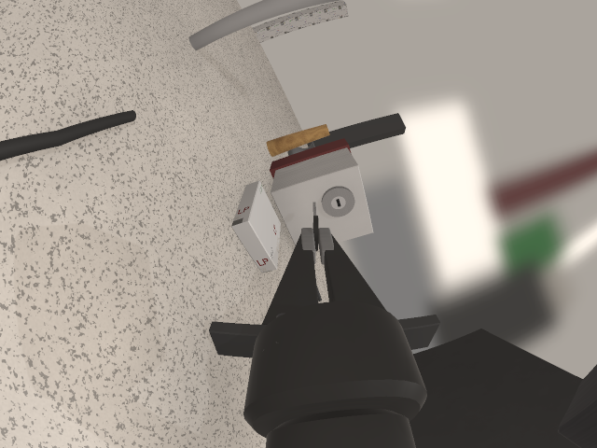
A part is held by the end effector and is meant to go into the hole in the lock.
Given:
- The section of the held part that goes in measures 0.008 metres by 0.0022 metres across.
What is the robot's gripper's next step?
Twist the part 19.3° anticlockwise, as seen from its rear end. Shift the part 22.1 mm to the right and 11.7 mm further from the camera. Then slide it straight in.

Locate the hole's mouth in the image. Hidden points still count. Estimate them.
[338, 202]

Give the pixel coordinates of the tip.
[314, 204]

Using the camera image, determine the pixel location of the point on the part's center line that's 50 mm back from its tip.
[315, 238]

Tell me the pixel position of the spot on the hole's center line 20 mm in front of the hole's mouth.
[341, 214]

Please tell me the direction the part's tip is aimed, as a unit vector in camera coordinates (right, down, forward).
[0.03, -0.55, 0.83]

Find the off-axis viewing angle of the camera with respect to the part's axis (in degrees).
28.7°

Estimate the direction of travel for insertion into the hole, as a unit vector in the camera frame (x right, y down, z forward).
[0.00, -0.56, 0.83]

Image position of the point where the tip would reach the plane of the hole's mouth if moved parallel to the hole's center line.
[313, 196]

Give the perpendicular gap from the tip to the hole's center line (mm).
25.0 mm
